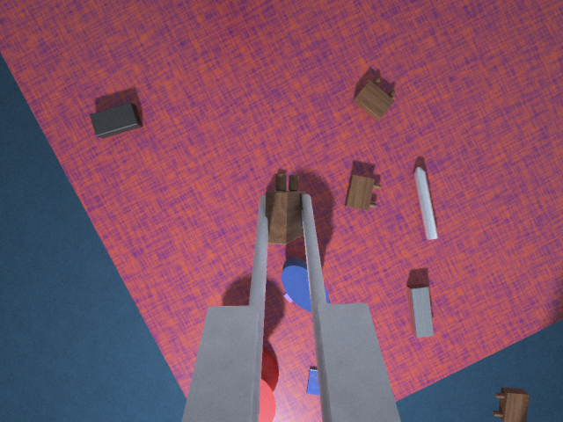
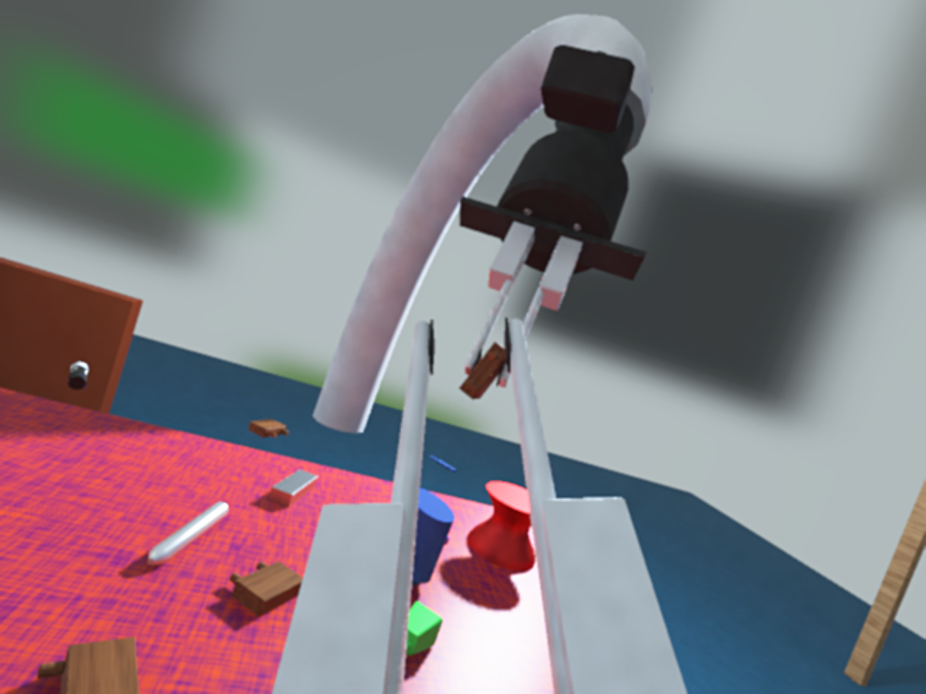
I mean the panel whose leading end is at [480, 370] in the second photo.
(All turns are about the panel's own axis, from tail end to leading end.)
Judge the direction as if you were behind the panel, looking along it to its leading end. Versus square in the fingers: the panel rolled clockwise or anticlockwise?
Anticlockwise

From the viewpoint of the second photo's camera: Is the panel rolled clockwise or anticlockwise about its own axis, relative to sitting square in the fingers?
Clockwise

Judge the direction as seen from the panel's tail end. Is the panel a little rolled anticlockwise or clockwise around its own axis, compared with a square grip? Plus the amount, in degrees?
Anticlockwise, 18°
